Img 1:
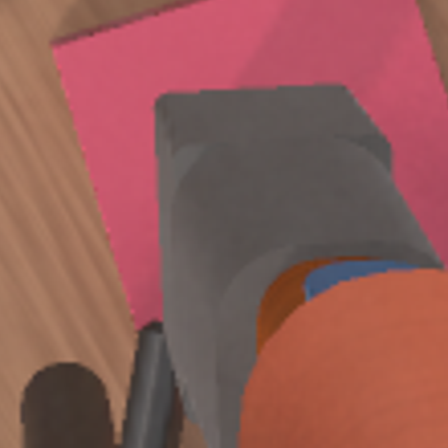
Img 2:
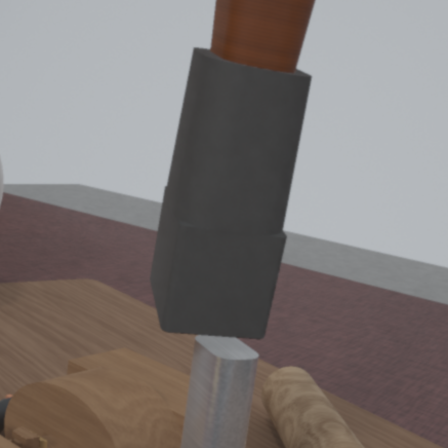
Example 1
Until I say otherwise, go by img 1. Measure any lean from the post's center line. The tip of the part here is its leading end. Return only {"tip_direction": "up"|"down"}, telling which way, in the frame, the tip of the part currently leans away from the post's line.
{"tip_direction": "up"}

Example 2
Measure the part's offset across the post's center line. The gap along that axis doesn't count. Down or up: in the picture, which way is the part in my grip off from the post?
up

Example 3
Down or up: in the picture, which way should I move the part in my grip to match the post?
down

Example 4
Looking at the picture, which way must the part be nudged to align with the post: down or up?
Down

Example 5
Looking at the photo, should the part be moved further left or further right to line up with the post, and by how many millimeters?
Further right, 5.0 mm

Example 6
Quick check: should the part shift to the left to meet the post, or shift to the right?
It should shift to the right.

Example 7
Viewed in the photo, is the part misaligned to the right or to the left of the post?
Left

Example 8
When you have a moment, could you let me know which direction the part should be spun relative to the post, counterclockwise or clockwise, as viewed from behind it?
Counterclockwise

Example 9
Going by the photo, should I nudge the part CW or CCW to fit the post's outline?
Nudge it 14.2° CCW.
